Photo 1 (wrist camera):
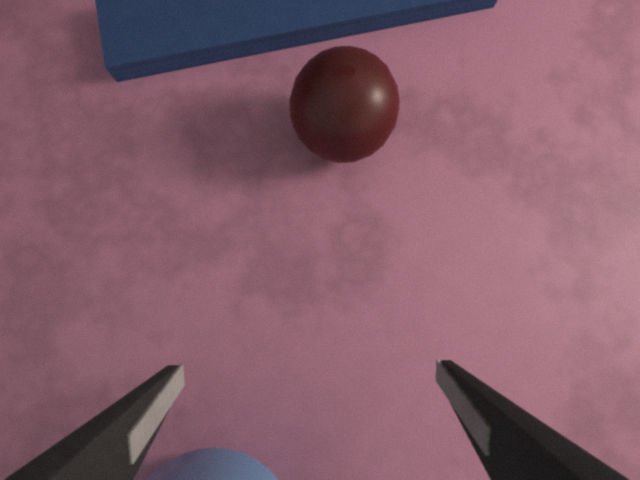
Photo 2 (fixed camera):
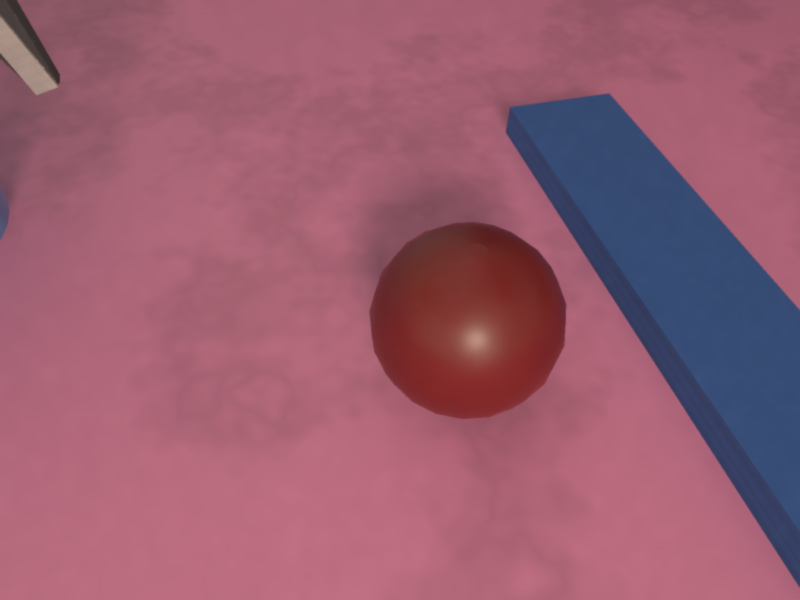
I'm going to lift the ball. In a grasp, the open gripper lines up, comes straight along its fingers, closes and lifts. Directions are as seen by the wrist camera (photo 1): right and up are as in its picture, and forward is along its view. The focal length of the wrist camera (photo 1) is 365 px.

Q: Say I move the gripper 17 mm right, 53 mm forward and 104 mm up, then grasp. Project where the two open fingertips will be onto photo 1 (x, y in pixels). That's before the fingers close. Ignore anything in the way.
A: [265, 104] and [436, 104]

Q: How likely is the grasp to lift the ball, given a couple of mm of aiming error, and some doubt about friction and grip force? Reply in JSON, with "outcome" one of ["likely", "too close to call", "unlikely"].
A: {"outcome": "likely"}

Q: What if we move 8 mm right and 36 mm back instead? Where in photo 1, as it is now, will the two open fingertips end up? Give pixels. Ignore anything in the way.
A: [159, 437] and [525, 428]

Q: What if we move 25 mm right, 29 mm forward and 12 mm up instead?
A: [274, 317] and [474, 314]

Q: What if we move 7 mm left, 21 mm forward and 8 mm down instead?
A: [186, 376] and [399, 372]
